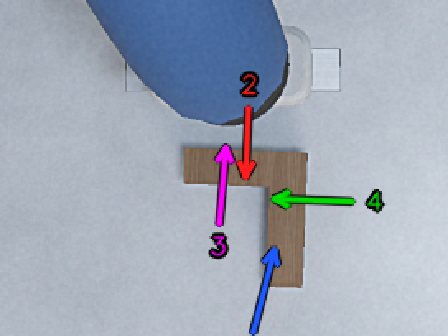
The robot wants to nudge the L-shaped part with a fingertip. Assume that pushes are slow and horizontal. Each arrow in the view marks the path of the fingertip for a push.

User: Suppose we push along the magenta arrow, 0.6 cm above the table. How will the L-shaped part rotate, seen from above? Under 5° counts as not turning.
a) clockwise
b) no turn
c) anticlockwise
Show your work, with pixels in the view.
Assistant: The push goes from [219, 223] to [225, 147].
In the view, it goes mostly up.
The center of mass is at [264, 198].
The push's line passes left of the center of mass.
Pushing up, left of the center of mass, turns it clockwise.
Answer: a
